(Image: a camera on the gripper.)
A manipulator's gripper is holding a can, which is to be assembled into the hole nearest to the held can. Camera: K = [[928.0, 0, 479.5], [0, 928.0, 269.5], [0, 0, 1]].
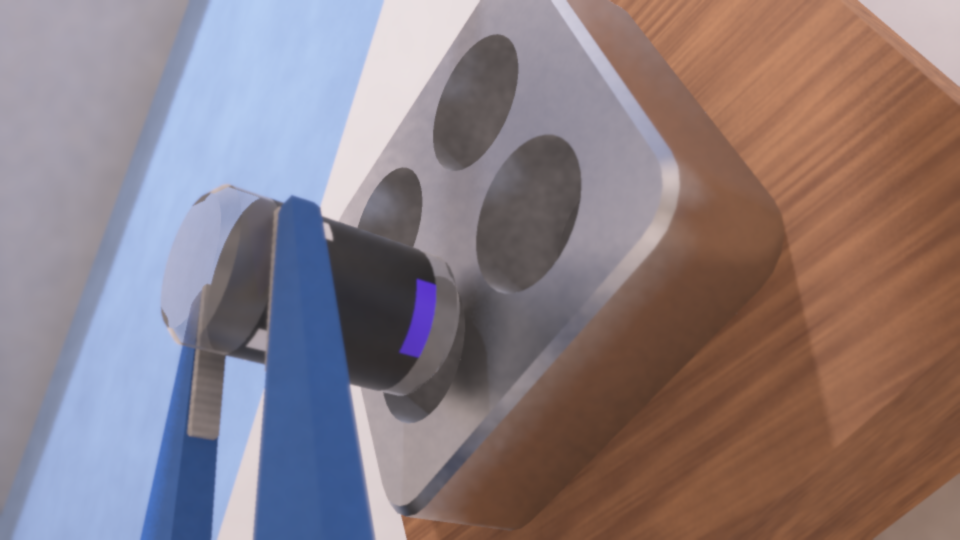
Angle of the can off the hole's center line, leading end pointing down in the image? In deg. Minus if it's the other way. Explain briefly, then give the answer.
Leading end at (422, 326)
30 mm back along its center line: (258, 279)
If it were straight, that would be at (255, 281)
The difference has a component of 3.1 px up in the image
At about 6.72 px/mm, that's 3.1 / 6.72 = 0.5 mm
Its back end leans asin(0.5 / 30) = 1° that way, so its leading end points down in the image
Answer: 1
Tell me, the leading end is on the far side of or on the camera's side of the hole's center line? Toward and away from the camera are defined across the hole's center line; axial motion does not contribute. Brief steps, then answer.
Leading end at (422, 326), hole at (420, 348)
Gap along the axis ≈ 4.2 mm
Pushed straight in, it lands at (443, 332)
Its miss has a component of 17.9 px towards the camera
Scale that way ≈ 3.01 px/mm
Offset = 17.9 / 3.01 = 5.9 mm
Answer: Camera's side
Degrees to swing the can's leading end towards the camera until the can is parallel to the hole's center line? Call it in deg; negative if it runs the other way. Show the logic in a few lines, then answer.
If it were straight, the can would be seen about 60° from end-on
It's seen about 58° from end-on
Its back end leans 60 - 58 = 2° towards the camera, so its leading end points away from the camera
Answer: 2
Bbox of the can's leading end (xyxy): [389, 269, 459, 385]
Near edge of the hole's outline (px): (460, 359)
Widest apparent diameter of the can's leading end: 120 px
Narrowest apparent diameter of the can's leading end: 64 px
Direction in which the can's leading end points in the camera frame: [0.78, 0.27, 0.57]
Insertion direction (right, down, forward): [0.80, 0.26, 0.54]
